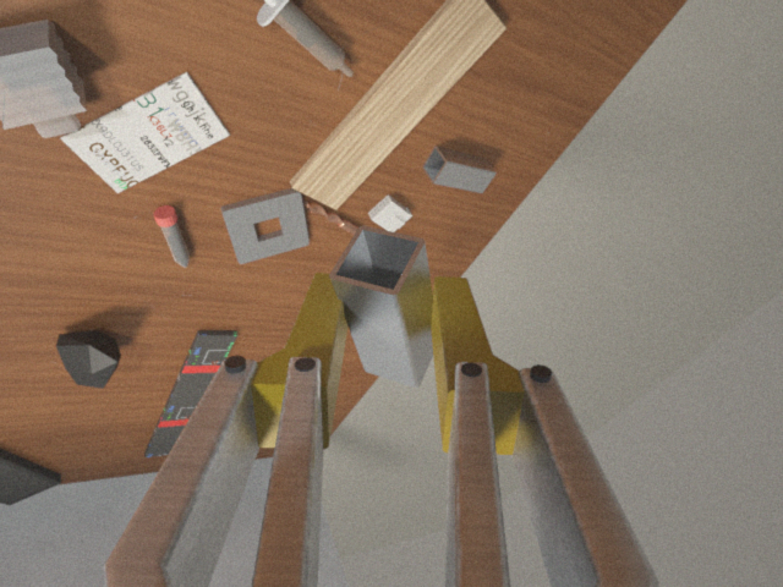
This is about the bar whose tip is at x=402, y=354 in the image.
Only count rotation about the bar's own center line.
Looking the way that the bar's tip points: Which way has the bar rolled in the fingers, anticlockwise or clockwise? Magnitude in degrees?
23° clockwise
